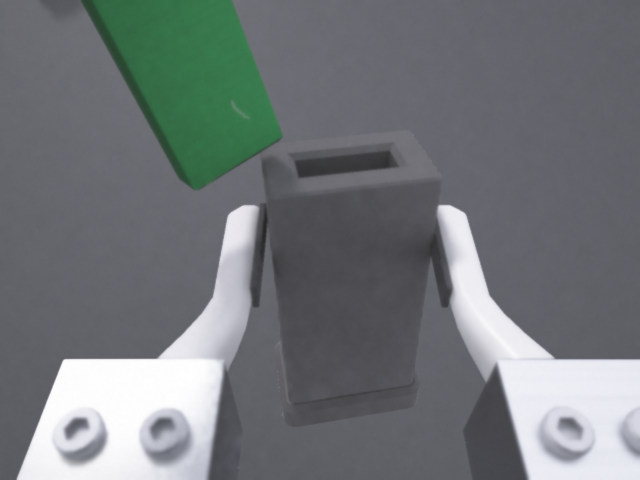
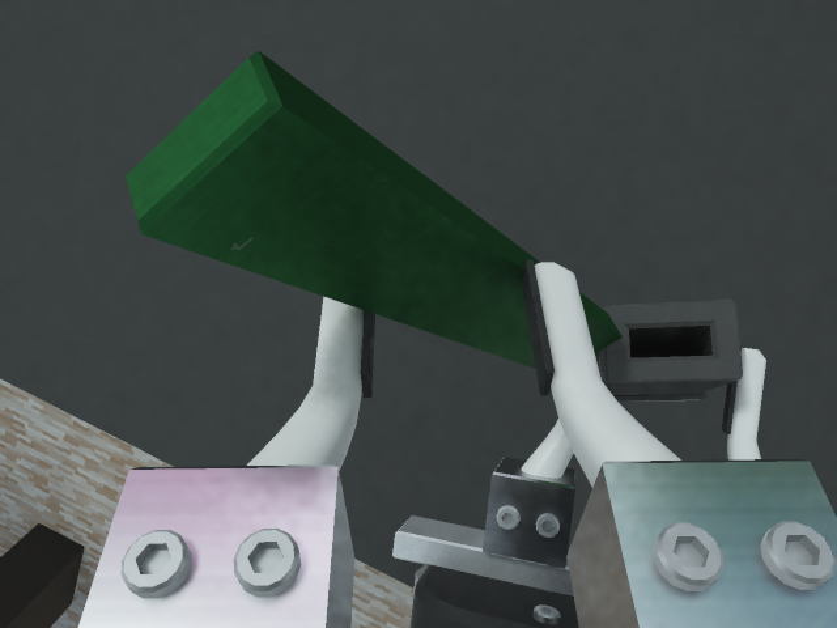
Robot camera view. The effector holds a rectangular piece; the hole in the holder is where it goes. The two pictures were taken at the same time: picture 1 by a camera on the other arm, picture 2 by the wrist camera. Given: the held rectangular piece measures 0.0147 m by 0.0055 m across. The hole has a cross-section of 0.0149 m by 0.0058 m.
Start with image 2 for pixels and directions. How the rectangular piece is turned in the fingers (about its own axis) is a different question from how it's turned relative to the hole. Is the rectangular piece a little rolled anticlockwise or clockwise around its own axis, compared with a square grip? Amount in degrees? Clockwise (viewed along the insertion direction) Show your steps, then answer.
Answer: Across its tip, its midline runs from (554, 362) to (613, 327)
Square in the fingers, that would run from (549, 348) to (618, 341)
So it's rolled about 26° anticlockwise
=> 26 degrees anticlockwise

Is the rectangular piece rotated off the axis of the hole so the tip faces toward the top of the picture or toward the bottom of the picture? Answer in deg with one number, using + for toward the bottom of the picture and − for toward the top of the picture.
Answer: 2

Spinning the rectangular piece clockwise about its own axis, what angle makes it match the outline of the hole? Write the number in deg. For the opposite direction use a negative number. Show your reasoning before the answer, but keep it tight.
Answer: Across its tip, its midline runs from (554, 362) to (613, 327)
Matched to the hole, that would run from (549, 347) to (618, 342)
So it's rolled about 27° anticlockwise
=> 27

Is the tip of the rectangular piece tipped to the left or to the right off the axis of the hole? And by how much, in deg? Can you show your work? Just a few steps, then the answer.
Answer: Tip at (583, 345)
50 mm back along its center line: (475, 289)
If it were straight, that would be at (576, 295)
The difference has a component of 102.9 px to the left
At about 7.94 px/mm, that's 102.9 / 7.94 = 13.0 mm
Its tail end leans asin(13.0 / 50) = 15° that way, so its tip points to the right
=> 15 degrees right

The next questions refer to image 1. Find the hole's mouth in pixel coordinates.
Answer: (346, 159)

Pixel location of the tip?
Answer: (233, 161)

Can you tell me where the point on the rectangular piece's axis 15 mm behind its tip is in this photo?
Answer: (185, 57)

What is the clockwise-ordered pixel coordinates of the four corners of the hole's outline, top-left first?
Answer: (293, 155), (390, 145), (401, 163), (298, 175)

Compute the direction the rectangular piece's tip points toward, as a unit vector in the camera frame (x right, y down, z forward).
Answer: [0.29, 0.75, 0.60]

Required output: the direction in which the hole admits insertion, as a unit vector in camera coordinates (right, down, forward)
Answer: [0.02, 0.78, 0.62]

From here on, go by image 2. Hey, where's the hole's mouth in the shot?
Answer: (670, 341)

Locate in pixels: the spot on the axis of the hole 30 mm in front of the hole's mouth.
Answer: (692, 315)

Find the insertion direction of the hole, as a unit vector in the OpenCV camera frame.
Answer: [0.25, 0.17, 0.95]

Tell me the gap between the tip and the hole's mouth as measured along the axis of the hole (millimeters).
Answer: 1.9

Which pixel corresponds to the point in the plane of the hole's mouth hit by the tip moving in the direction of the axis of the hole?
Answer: (583, 346)

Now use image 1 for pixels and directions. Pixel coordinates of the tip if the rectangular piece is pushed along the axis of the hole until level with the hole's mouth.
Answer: (234, 172)
